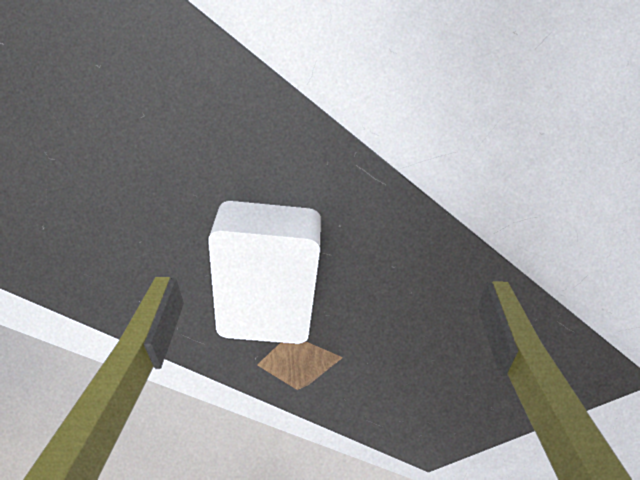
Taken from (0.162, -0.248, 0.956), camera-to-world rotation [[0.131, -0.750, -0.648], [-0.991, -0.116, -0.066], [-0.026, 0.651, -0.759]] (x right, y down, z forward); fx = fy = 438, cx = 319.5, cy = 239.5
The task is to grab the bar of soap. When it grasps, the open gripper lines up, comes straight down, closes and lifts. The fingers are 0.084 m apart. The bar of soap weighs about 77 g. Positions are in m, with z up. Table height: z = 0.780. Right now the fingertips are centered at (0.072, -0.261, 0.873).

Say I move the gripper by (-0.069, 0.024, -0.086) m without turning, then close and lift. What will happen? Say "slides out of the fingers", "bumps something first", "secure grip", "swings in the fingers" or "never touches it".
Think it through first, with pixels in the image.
Open fingertips: (187, 252) and (346, 254)
Their height above the table: 0.007 m
Way in: clear.
The fingers overlap it by 0.017 m from their tips.
Width at the pads: 0.052 m
Once gripped, the pads press on it about 5° from head-on.
Weight: about 77 g
Center of mass: (266, 277), 0.013 m horizontally from the middle of where it's gripped
The pads can hold that.
Answer: secure grip

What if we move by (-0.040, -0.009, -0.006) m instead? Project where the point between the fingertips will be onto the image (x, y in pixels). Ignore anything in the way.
(340, 358)

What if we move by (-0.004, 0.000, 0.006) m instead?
(327, 318)

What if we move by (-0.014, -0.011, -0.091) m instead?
(350, 168)

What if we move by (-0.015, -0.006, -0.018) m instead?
(343, 284)
